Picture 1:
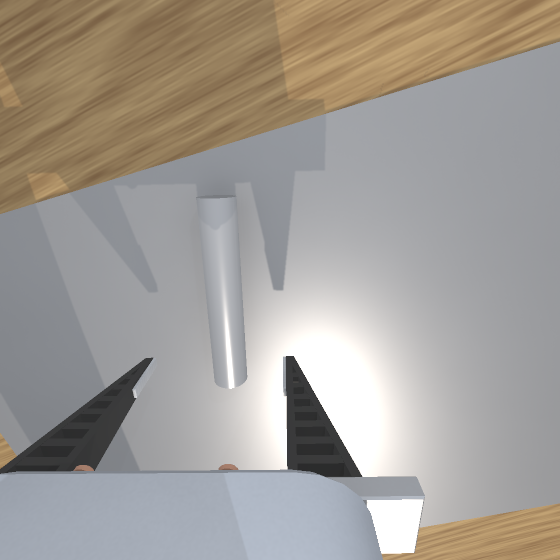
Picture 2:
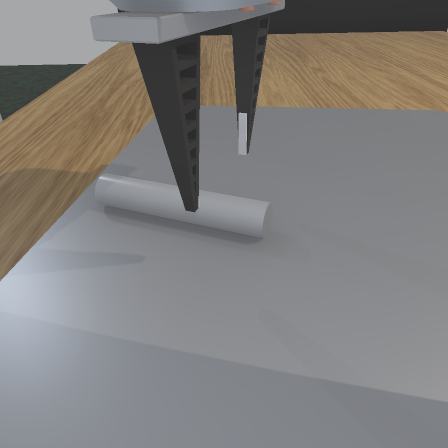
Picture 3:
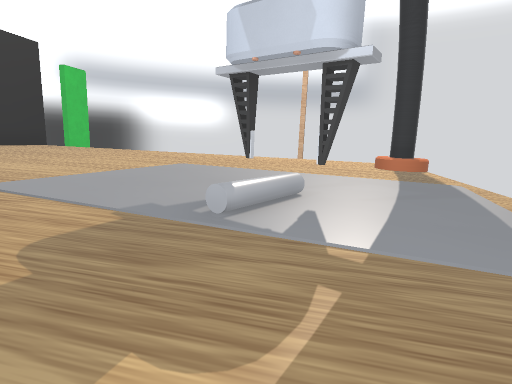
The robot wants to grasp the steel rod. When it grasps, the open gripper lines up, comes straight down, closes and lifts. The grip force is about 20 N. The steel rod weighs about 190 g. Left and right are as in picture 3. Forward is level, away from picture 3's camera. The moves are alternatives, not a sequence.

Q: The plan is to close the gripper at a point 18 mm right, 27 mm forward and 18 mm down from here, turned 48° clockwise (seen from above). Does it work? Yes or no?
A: No

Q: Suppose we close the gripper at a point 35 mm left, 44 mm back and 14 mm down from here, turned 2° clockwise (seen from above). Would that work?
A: No

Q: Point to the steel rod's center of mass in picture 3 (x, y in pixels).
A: (262, 189)

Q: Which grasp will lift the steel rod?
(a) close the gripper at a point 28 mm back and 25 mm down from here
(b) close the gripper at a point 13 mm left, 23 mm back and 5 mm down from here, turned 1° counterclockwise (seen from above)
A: (a)

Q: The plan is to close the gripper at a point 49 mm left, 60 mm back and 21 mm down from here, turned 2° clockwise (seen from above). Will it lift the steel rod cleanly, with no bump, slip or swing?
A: No

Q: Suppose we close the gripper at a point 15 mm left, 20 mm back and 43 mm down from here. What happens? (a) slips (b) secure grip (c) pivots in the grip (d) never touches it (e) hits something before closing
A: e
